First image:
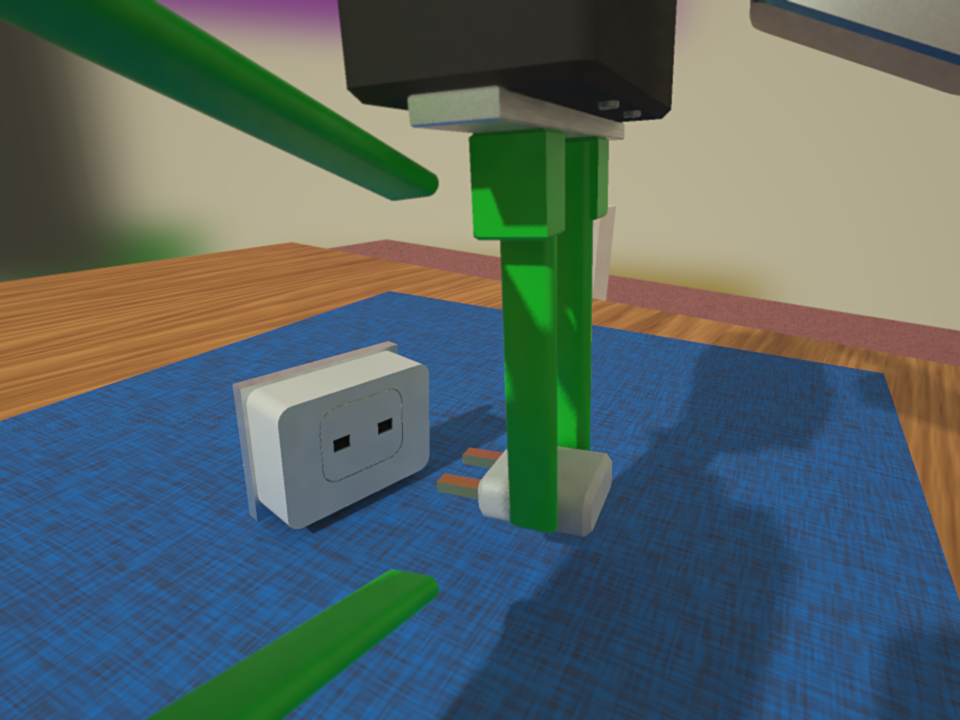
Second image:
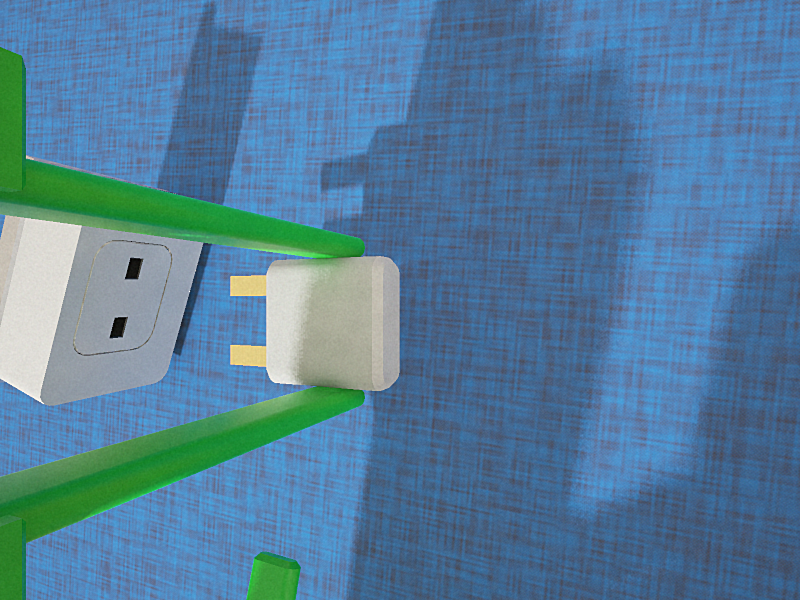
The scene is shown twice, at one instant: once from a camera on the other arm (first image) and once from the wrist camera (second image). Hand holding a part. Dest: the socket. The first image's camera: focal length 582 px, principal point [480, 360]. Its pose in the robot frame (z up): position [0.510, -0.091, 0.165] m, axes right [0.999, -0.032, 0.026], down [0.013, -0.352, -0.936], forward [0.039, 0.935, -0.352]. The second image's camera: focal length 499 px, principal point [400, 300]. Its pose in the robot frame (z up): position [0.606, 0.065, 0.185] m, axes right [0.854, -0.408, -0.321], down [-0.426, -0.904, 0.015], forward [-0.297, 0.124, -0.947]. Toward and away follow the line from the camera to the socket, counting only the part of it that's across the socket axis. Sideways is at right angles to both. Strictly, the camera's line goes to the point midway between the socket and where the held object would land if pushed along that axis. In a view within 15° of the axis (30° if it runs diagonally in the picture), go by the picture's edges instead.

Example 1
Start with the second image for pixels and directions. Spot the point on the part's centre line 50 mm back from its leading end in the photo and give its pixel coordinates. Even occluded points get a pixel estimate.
[370, 322]
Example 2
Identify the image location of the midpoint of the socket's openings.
[126, 298]
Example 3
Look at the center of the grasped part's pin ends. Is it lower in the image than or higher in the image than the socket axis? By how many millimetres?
Higher, 8 mm
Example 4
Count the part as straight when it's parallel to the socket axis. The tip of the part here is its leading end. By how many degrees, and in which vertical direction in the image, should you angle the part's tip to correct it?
17° up
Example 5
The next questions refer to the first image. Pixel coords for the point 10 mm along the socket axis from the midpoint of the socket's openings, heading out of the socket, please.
[379, 442]
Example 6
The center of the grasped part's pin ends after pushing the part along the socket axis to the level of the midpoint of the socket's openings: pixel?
[380, 429]
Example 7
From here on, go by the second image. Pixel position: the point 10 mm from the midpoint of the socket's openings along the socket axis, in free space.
[147, 308]
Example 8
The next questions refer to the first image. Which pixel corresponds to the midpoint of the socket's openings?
[364, 434]
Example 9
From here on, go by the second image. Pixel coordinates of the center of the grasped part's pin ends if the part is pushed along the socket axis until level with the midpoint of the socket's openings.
[133, 276]
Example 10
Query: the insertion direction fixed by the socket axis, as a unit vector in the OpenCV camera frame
[-0.89, -0.34, 0.30]
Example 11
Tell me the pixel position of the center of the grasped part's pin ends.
[233, 320]
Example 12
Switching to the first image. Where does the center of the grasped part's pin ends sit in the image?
[453, 468]
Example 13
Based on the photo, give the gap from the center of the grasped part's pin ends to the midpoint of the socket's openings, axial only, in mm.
44 mm
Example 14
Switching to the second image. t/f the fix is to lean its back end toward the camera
false
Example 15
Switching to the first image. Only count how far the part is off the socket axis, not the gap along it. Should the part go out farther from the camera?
No
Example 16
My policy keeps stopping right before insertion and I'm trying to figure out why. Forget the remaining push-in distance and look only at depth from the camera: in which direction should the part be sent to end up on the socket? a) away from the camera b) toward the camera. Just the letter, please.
b
